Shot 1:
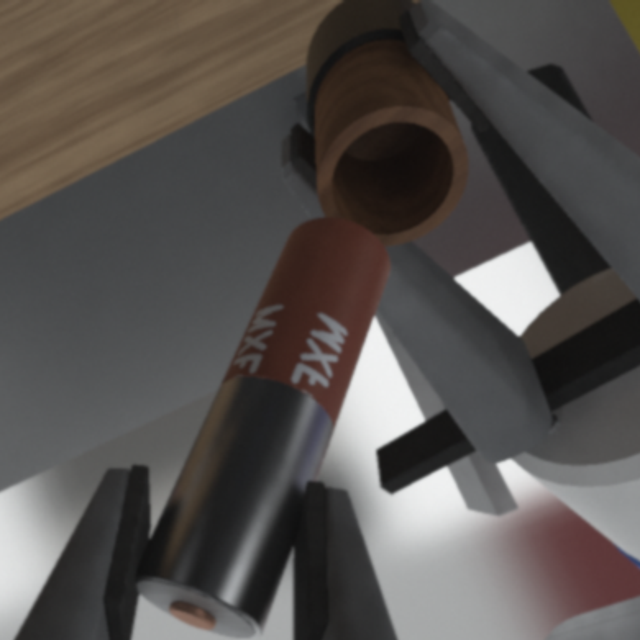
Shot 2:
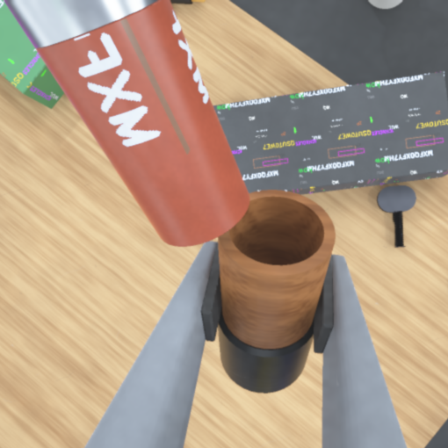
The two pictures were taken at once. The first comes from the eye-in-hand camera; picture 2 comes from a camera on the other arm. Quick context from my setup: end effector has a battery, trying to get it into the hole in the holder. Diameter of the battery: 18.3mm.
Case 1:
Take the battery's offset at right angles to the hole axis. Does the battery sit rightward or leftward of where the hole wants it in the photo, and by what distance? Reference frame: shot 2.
Leftward, 14.0 mm

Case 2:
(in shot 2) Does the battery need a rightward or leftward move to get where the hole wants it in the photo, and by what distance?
Rightward, 14.0 mm

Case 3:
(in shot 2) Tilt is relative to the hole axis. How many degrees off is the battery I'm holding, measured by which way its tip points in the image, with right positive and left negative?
20°

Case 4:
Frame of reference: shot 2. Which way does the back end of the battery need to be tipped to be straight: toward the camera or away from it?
The back end needs to be tipped toward the camera.

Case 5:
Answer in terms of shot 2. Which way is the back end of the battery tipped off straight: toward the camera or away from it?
The back end is tipped away from the camera.

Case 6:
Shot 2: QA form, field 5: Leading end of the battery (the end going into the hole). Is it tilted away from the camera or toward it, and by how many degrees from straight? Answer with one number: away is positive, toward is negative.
-7°
